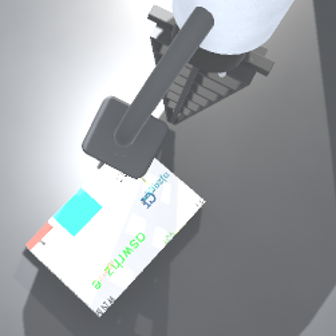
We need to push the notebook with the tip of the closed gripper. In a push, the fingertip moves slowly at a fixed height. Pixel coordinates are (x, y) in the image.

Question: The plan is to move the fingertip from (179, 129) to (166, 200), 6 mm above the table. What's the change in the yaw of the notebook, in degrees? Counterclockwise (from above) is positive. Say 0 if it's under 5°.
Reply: -10
